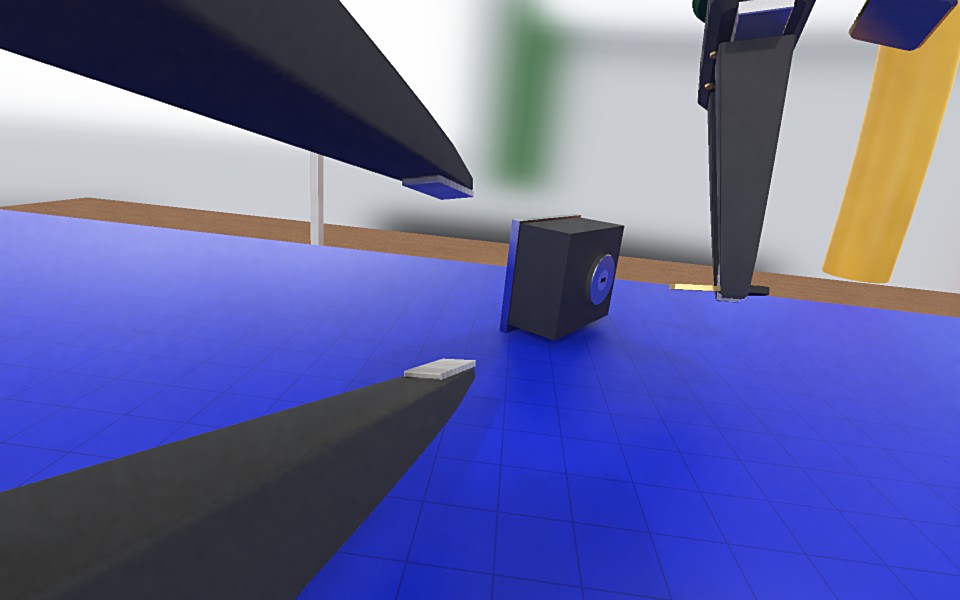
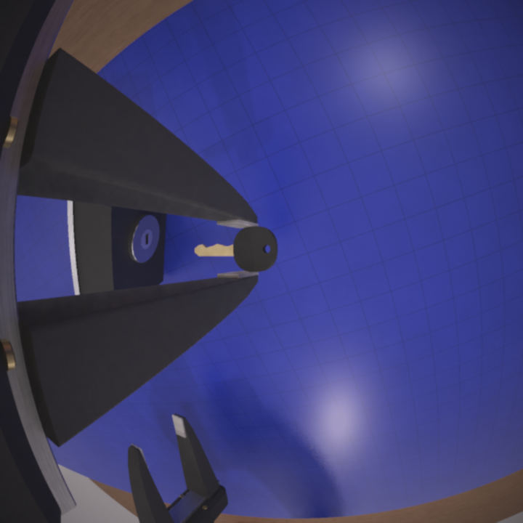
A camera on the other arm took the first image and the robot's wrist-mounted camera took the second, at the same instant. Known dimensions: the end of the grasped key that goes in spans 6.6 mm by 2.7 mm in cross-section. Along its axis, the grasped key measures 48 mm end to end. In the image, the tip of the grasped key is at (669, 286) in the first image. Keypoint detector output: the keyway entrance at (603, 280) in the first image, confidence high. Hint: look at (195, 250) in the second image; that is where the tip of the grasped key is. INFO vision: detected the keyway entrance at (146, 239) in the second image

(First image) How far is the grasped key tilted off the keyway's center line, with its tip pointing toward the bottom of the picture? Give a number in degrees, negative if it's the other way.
+12
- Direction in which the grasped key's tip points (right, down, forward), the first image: [-0.93, -0.07, 0.36]
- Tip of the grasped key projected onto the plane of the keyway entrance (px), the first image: (606, 271)
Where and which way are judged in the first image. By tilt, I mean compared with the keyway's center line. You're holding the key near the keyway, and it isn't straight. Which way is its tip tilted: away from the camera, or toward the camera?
toward
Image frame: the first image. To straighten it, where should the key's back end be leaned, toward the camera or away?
It should be leaned toward the camera.
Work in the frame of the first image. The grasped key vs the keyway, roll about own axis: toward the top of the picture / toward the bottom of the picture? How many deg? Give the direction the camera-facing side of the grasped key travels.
Up, 17 degrees
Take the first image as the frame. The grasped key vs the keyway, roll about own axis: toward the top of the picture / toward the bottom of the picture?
Up
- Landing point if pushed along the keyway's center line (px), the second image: (142, 236)
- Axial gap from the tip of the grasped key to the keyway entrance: 37 mm
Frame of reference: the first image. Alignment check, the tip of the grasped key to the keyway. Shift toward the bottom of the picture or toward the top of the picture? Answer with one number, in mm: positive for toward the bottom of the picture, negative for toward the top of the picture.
+6
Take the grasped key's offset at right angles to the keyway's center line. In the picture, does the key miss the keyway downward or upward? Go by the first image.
It misses upward in the picture.
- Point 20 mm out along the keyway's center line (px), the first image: (635, 288)
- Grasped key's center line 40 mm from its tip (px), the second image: (261, 249)
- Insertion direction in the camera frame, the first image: [-0.77, -0.26, 0.58]
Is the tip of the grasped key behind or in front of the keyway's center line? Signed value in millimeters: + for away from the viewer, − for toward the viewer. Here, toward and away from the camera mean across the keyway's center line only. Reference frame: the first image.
+2
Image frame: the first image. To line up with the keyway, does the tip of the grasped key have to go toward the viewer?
Yes
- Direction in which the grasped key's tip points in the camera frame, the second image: [-0.93, 0.00, 0.38]
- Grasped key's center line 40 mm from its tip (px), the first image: (751, 290)
